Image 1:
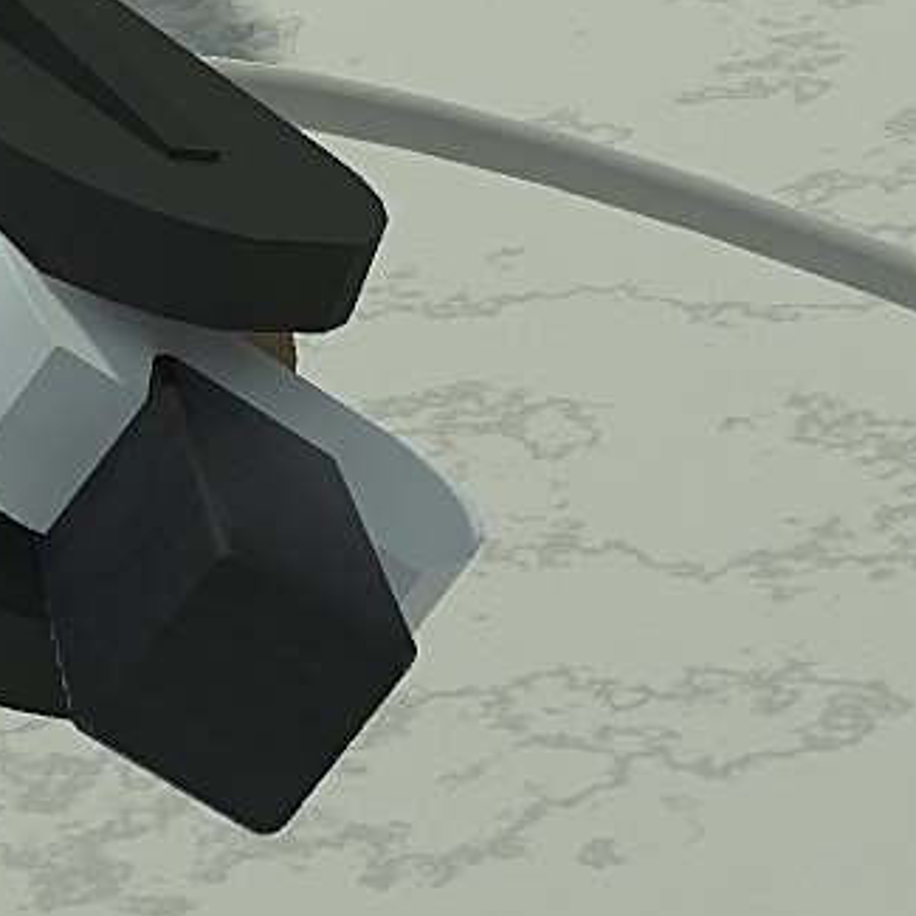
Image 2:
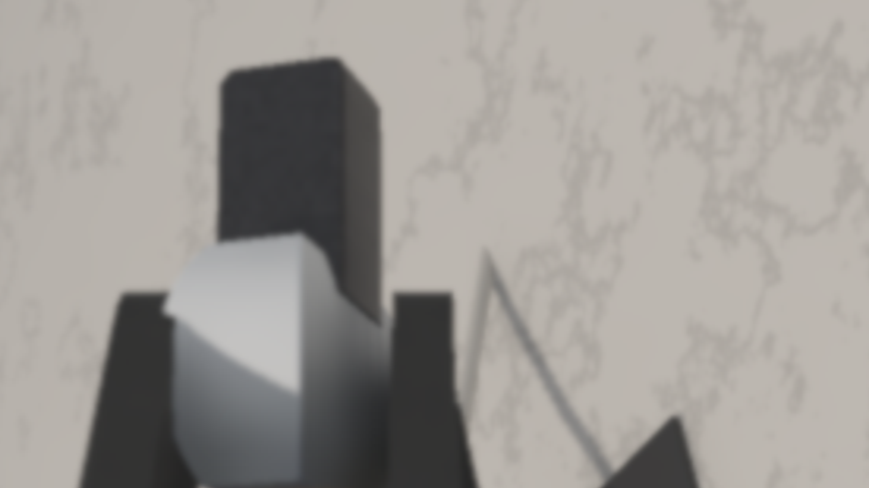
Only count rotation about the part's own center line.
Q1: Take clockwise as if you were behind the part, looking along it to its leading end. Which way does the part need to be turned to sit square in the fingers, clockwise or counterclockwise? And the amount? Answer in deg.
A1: clockwise, 17°
